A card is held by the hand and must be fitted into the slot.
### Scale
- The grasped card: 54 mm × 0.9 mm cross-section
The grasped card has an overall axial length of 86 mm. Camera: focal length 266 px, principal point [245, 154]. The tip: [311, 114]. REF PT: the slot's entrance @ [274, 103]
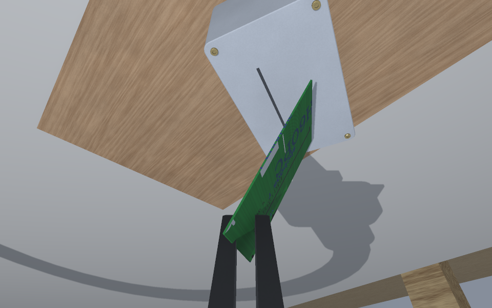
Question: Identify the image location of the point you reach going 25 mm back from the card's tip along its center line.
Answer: [293, 147]
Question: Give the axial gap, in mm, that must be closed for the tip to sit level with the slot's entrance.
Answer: 16.4 mm
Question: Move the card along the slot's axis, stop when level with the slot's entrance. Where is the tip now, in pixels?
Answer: [306, 97]
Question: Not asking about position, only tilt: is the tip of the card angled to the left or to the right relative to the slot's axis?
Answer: right
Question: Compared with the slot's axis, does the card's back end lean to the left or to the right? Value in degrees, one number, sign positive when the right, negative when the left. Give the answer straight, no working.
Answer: -32
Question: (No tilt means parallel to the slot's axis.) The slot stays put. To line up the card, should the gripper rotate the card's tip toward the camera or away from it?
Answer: Rotate the tip 7° away from the camera.
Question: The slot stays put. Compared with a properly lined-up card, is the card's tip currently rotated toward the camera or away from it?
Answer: The tip is rotated 7° toward the camera.
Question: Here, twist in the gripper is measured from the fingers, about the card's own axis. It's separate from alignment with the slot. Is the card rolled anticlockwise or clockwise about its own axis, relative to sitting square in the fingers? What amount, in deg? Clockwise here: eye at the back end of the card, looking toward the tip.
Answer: 13 degrees anticlockwise
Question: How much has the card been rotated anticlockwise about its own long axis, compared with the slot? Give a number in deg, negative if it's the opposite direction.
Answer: -16
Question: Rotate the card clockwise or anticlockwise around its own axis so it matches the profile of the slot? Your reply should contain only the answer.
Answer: anticlockwise
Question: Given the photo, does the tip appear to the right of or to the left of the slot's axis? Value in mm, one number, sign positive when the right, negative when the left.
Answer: 20.7
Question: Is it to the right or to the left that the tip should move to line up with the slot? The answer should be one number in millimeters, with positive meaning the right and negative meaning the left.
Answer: -20.7
